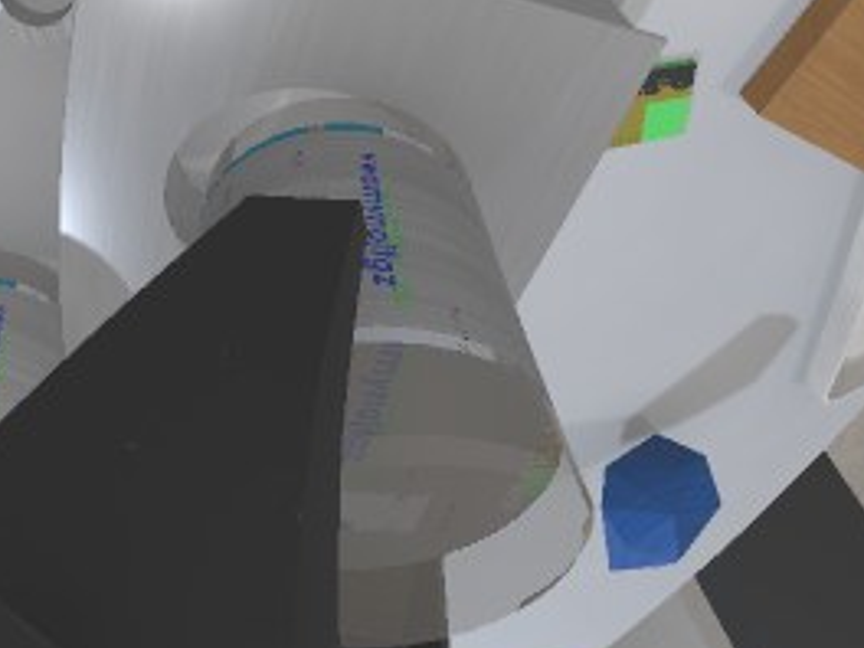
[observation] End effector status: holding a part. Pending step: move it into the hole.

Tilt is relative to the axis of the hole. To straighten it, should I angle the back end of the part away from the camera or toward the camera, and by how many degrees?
Away from the camera, 8 degrees

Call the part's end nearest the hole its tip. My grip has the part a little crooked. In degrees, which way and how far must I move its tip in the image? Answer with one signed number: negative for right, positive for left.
4°

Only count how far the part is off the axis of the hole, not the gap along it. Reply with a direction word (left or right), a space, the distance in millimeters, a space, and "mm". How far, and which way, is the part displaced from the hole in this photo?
right 7.3 mm

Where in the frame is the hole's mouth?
[299, 203]

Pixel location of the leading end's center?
[339, 214]

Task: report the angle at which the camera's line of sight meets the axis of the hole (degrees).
43

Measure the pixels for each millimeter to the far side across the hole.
4.0

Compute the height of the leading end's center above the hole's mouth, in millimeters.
5.4

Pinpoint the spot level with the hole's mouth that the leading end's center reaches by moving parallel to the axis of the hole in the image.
[336, 194]

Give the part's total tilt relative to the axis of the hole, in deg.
9
